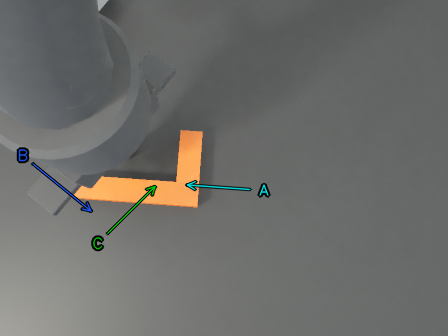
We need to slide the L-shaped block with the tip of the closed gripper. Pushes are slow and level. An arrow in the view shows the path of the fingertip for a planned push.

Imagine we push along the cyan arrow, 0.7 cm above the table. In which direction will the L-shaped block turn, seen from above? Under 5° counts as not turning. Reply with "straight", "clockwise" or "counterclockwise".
straight
